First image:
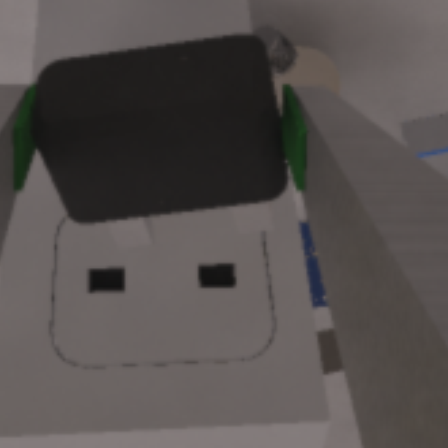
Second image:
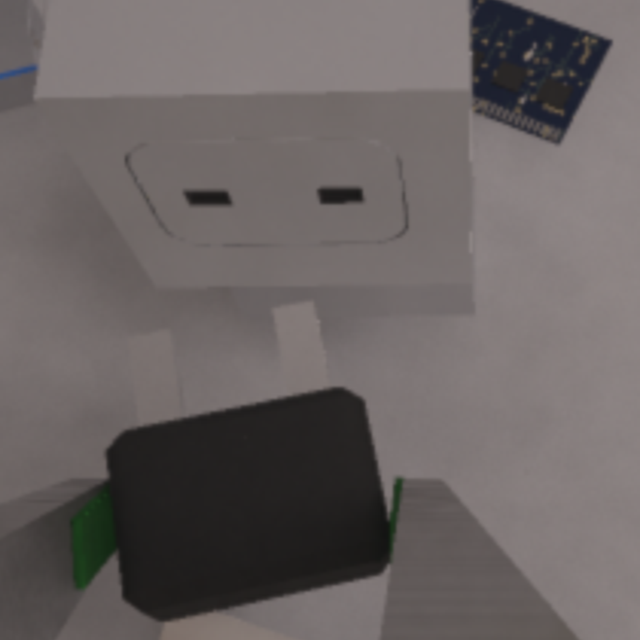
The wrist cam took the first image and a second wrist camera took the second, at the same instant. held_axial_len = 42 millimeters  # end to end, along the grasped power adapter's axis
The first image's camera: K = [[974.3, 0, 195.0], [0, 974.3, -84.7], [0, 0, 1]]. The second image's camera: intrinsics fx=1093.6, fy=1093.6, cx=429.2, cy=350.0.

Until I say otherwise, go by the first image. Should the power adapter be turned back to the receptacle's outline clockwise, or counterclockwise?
counterclockwise
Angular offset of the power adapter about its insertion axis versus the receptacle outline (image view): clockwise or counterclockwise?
clockwise
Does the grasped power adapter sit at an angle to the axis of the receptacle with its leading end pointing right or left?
Right
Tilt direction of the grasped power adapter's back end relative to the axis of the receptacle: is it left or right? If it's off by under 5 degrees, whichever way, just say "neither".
Left
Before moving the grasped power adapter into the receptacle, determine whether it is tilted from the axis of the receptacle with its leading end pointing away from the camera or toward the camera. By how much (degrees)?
Toward, 1 degree
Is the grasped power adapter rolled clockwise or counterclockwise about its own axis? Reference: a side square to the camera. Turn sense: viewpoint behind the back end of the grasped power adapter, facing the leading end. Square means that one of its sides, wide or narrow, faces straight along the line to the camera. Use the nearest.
Clockwise
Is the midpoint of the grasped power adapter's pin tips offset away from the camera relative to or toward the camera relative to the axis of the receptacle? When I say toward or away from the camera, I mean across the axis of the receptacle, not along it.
Toward
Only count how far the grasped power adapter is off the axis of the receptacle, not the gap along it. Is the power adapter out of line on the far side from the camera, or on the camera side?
On the camera side, 4 mm.
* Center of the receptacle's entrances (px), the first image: [162, 277]
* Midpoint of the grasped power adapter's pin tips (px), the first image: [196, 231]
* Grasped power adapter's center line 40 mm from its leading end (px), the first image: [148, 85]
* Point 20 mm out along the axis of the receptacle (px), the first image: [163, 221]
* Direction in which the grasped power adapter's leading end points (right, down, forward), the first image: [0.18, 0.76, 0.62]
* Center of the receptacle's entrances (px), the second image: [274, 196]
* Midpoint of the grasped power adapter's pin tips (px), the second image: [222, 320]
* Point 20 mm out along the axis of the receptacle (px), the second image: [266, 307]
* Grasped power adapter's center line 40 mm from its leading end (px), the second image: [265, 579]
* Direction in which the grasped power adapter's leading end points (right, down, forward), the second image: [-0.21, -0.92, 0.34]
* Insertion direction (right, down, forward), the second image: [0.01, -0.93, 0.37]
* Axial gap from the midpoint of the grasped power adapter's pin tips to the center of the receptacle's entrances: 24 mm
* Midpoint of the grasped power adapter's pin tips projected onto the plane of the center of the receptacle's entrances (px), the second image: [234, 182]
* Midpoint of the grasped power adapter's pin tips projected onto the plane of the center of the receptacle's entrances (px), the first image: [191, 299]
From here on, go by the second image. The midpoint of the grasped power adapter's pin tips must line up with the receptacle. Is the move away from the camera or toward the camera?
Away
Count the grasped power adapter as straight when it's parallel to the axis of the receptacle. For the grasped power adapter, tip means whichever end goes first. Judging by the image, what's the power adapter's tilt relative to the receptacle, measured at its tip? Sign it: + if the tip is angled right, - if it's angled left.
-13°
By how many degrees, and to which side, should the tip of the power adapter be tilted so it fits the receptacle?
13° to the right
